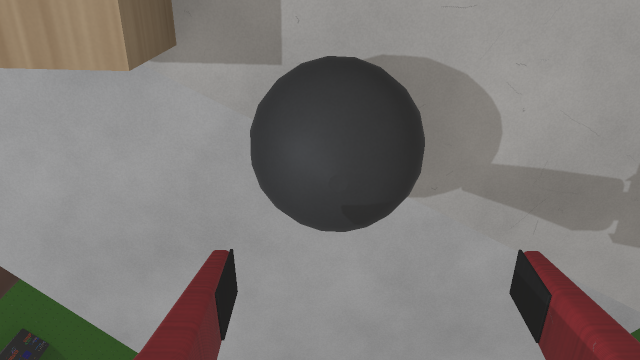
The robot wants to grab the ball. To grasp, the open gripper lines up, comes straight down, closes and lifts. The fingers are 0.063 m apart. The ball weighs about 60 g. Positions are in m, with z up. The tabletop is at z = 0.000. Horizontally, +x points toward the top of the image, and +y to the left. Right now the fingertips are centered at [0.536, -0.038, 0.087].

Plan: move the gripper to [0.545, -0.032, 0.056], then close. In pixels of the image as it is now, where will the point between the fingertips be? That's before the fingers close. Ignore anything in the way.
[347, 177]

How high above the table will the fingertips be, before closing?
0.056 m

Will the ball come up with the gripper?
No

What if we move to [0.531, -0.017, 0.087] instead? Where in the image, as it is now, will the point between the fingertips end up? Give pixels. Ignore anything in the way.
[283, 289]

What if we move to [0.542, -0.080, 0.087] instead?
[568, 252]
